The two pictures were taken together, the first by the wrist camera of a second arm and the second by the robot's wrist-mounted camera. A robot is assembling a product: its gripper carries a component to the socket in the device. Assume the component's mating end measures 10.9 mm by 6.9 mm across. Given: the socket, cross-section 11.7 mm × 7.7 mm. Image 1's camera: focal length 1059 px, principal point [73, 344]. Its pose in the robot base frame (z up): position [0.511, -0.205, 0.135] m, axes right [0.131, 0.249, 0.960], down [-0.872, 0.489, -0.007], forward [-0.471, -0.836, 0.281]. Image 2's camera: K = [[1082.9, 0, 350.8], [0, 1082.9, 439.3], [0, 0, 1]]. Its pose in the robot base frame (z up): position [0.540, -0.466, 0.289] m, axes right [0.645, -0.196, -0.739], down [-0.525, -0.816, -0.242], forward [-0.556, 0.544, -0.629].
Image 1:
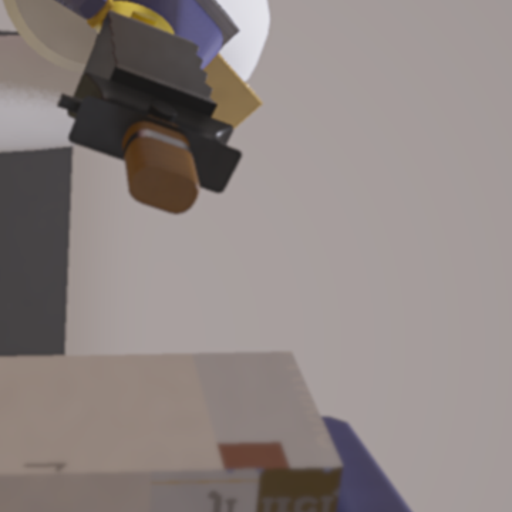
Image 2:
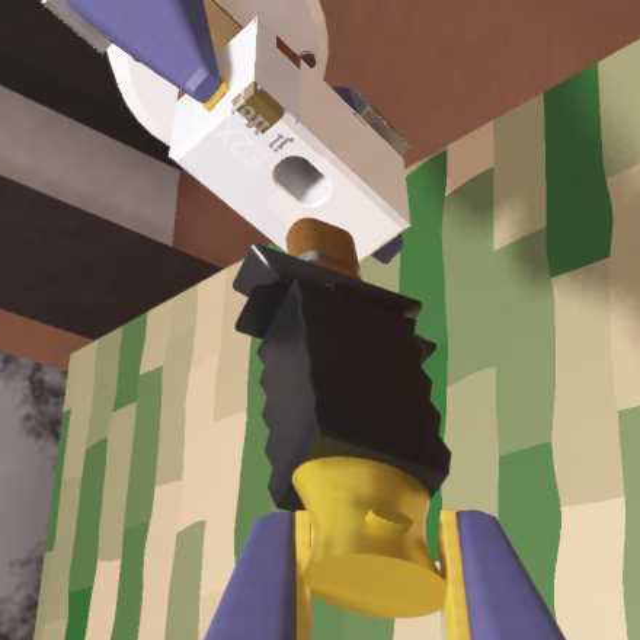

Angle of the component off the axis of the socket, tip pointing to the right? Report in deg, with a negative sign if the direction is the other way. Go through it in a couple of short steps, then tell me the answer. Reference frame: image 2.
Tip at [319, 240]
50 mm back along its center line: [356, 456]
If it were straight, that would be at [324, 484]
The difference has a component of 31.9 px to the right
At about 7.97 px/mm, that's 31.9 / 7.97 = 4.0 mm
Its tail end leans asin(4.0 / 50) = 5° that way, so its tip points to the left
So: -5
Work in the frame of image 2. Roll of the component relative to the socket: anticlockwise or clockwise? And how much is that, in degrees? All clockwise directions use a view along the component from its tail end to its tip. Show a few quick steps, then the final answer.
Across its tip, its midline runs from [290, 229] to [349, 250]
Matched to the socket, that would run from [297, 220] to [342, 259]
So it's rolled about 21° anticlockwise
So: Anticlockwise, 21°
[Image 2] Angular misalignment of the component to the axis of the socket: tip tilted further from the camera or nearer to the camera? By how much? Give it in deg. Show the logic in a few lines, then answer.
If it were straight, the component would be seen about 38° from end-on
It's seen about 32° from end-on
Its tail end leans 38 - 32 = 6° nearer to the camera, so its tip points further from the camera
So: Further, 6°
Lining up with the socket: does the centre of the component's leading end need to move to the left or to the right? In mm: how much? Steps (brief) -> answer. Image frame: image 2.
Tip at [319, 240], socket at [302, 181]
Gap along the axis ≈ 39.3 mm
Pushed straight in, it lands at [317, 105]
Its miss has a component of 15.8 px to the right
Scale that way ≈ 5.34 px/mm
Offset = 15.8 / 5.34 = 3.0 mm
So: Left, 3.0 mm
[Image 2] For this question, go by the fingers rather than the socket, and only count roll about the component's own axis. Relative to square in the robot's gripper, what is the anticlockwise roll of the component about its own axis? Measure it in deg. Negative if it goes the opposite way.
-25
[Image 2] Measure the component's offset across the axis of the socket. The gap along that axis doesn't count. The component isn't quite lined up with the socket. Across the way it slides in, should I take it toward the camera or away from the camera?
away
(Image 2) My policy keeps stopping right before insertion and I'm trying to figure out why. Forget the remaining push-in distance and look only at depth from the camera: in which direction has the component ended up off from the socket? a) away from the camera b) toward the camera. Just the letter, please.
b
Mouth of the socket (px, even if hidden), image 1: [115, 406]
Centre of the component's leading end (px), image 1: [164, 190]
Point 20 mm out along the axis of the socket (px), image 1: [105, 330]
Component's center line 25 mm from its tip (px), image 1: [151, 121]
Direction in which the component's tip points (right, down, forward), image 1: [0.02, 0.59, -0.81]
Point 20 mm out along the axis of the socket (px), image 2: [302, 246]
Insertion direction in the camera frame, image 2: [-0.03, -0.74, 0.67]
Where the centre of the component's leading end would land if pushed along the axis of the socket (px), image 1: [200, 308]
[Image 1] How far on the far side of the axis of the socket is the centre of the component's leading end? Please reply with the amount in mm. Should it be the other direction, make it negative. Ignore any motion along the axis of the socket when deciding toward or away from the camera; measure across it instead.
-10.9
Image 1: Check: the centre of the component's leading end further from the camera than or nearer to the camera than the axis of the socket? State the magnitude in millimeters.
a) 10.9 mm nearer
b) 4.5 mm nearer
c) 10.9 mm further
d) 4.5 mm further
a
